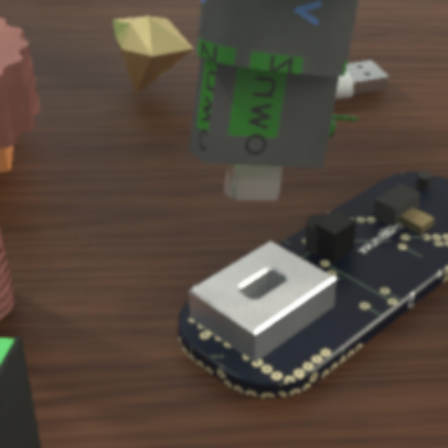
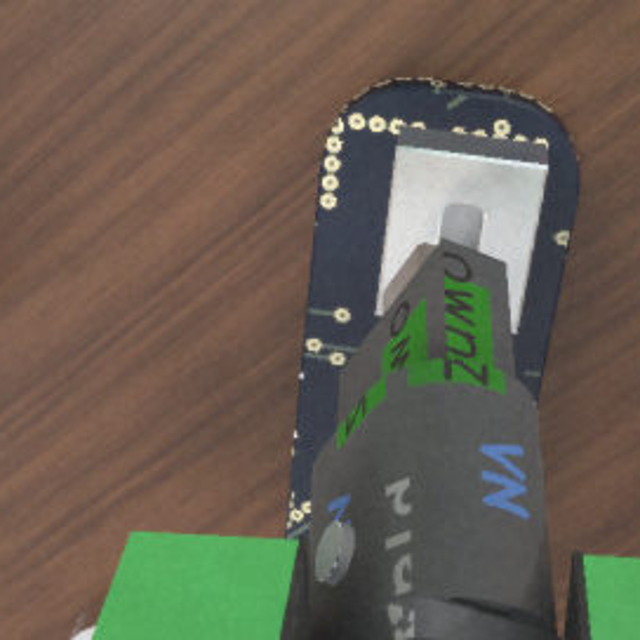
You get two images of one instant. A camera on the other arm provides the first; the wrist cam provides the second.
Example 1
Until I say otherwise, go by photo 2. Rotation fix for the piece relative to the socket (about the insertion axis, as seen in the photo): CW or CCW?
CCW
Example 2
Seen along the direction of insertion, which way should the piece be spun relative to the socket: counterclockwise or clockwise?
It should be spun counterclockwise.
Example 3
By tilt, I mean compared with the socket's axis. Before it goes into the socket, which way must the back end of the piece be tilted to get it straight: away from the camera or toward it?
The back end must be tilted 19° toward the camera.
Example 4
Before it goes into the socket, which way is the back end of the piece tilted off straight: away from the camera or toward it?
The back end is tilted 19° away from the camera.
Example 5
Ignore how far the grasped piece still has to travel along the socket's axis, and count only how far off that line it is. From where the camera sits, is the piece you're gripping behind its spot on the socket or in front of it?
In front
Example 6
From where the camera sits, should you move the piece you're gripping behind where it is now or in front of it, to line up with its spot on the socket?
Behind
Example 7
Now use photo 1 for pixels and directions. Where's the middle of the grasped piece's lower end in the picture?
(250, 196)
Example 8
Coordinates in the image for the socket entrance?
(263, 283)
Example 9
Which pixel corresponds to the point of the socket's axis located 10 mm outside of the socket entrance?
(263, 241)
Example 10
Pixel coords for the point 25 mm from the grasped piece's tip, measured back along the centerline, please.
(274, 46)
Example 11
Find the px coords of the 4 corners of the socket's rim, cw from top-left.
(236, 288), (271, 266), (289, 277), (254, 300)
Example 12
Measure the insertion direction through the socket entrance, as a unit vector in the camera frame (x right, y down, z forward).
[-0.02, 0.80, 0.60]
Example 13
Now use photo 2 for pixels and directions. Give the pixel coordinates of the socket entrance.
(458, 244)
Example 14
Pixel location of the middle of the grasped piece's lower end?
(418, 274)
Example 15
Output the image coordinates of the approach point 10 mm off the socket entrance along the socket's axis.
(457, 281)
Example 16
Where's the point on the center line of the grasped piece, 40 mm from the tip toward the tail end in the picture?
(424, 615)
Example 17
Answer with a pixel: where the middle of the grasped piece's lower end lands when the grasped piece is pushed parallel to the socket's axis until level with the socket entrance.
(427, 178)
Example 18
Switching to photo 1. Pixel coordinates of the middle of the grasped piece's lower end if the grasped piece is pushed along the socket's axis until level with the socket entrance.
(252, 313)
